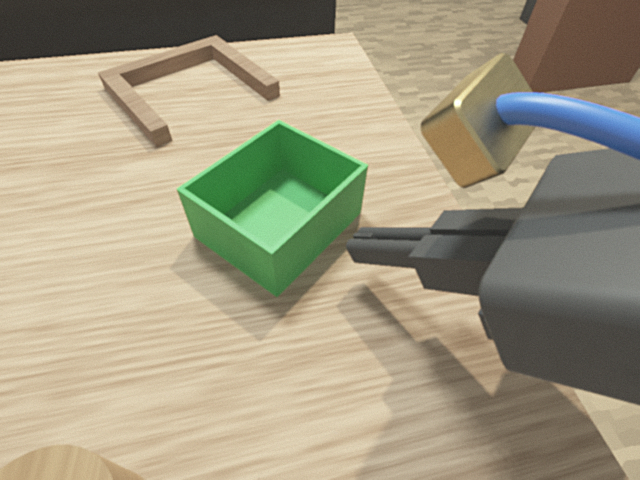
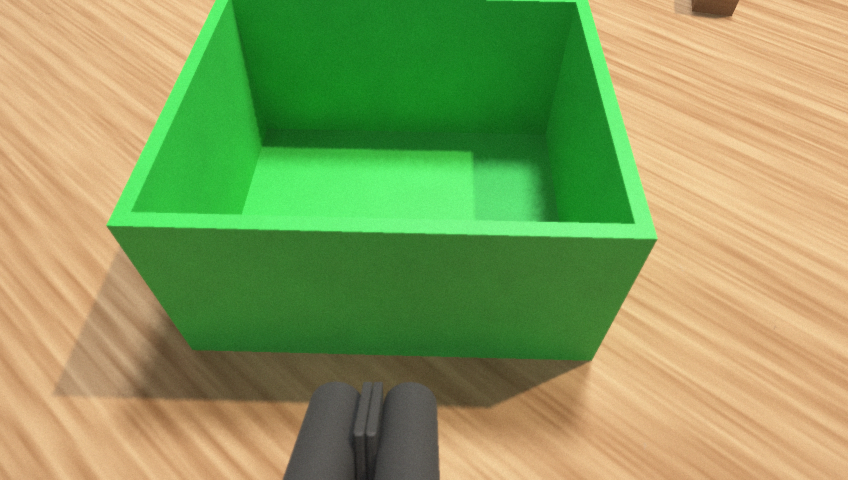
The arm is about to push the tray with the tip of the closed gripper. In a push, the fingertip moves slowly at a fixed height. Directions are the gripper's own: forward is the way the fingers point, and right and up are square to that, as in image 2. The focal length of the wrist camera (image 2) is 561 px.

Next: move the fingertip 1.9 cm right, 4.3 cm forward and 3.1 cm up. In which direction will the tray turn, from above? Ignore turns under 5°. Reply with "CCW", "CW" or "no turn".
CCW

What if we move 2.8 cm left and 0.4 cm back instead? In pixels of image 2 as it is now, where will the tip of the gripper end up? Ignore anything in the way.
(236, 437)

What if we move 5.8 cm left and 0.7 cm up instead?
(92, 392)
